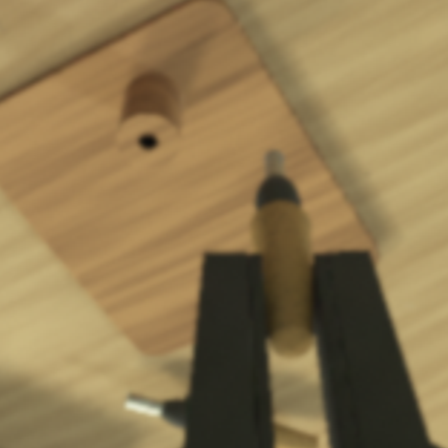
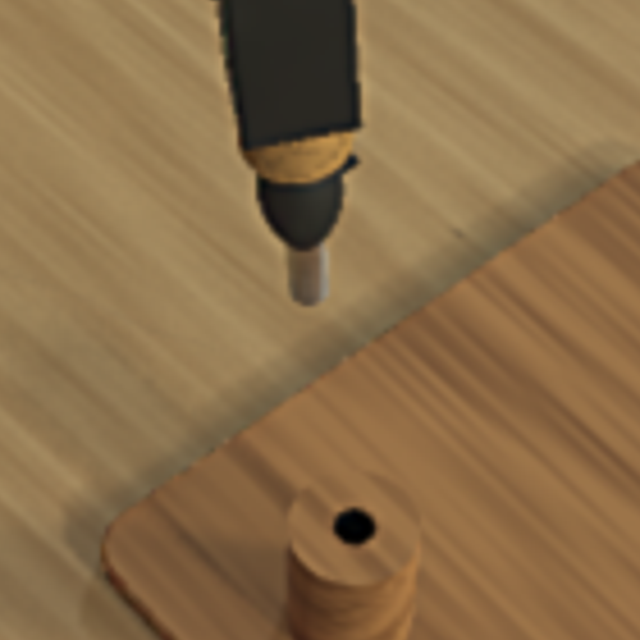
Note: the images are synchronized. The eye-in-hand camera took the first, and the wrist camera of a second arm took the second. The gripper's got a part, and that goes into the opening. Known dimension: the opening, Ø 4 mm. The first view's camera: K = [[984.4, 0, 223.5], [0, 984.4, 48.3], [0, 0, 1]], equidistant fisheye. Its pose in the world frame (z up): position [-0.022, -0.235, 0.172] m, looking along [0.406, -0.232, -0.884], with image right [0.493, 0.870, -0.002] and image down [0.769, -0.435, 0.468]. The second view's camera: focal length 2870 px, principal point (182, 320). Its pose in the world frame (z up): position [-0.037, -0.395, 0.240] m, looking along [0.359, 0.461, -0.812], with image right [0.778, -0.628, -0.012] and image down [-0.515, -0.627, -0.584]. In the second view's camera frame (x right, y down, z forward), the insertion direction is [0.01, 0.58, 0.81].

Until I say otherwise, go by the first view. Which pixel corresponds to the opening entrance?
(148, 141)
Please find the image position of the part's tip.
(273, 157)
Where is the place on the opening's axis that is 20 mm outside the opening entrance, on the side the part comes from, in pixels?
(140, 206)
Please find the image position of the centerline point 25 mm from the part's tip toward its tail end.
(281, 235)
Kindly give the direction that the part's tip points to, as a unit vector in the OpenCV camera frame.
[-0.01, -0.40, 0.92]
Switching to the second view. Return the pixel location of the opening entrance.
(354, 526)
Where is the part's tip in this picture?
(309, 290)
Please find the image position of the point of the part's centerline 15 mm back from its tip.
(300, 192)
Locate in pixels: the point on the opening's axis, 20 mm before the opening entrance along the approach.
(363, 402)
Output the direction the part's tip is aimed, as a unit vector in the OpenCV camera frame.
[0.09, 0.58, 0.81]
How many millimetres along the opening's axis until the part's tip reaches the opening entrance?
5.0 mm
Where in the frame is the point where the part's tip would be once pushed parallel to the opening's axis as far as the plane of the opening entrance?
(307, 322)
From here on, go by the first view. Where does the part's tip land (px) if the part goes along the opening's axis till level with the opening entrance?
(272, 142)
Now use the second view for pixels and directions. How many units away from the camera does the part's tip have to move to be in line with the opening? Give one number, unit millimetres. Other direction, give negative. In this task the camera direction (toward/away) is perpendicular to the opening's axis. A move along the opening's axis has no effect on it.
-22.5
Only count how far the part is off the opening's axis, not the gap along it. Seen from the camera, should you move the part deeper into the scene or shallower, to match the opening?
Shallower
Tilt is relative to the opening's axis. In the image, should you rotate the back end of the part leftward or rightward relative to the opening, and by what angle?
Rightward, 4.3°
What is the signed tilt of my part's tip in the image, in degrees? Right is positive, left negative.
4.3°
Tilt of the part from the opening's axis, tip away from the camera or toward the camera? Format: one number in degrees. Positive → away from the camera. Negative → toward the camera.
+0.6
